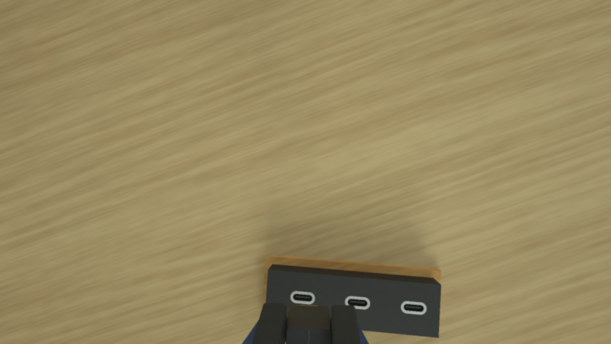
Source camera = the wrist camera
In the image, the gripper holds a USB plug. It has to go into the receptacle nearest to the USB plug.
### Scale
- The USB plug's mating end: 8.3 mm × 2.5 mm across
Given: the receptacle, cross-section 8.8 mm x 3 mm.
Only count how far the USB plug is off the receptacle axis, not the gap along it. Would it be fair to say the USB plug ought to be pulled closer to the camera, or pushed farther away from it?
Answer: pushed
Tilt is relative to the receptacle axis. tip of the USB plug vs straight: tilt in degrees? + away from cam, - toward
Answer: +3°
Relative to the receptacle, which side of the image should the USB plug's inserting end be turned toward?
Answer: Right
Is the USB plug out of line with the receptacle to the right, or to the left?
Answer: right
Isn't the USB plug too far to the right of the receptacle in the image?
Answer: Yes
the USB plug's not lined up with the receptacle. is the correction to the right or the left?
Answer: to the left
